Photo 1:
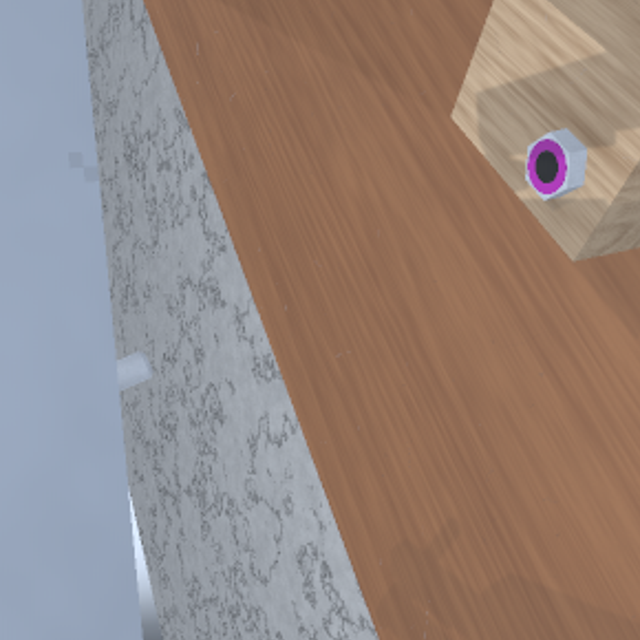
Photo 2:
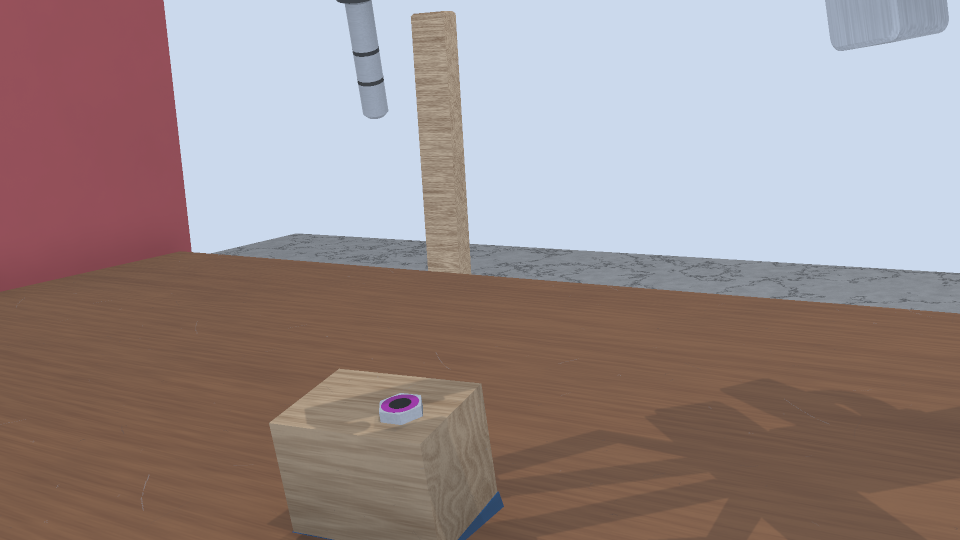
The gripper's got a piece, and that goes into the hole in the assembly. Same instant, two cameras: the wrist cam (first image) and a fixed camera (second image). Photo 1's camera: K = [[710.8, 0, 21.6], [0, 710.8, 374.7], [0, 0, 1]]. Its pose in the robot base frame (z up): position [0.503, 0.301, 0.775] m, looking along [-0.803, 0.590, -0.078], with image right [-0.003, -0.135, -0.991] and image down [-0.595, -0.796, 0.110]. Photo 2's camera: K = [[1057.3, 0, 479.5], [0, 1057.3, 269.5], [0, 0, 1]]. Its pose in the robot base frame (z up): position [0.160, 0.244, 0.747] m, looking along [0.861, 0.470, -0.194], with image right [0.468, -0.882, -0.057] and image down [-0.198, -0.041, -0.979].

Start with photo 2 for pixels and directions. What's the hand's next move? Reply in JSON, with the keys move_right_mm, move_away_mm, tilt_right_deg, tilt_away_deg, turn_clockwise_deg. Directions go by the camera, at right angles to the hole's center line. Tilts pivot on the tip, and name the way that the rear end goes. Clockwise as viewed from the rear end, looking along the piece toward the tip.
{"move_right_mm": -7.0, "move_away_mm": 21.8, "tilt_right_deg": 0, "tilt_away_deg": 13, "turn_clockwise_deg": 0}
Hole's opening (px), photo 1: (546, 167)
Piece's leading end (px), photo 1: (148, 362)
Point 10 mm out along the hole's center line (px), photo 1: (498, 177)
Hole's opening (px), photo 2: (400, 403)
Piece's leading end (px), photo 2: (376, 115)
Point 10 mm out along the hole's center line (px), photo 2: (394, 372)
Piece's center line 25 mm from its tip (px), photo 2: (360, 17)
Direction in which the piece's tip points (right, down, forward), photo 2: [0.09, 0.84, 0.53]
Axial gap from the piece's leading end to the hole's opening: 89.1 mm
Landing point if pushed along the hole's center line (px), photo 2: (430, 433)
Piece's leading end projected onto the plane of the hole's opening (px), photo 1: (568, 274)
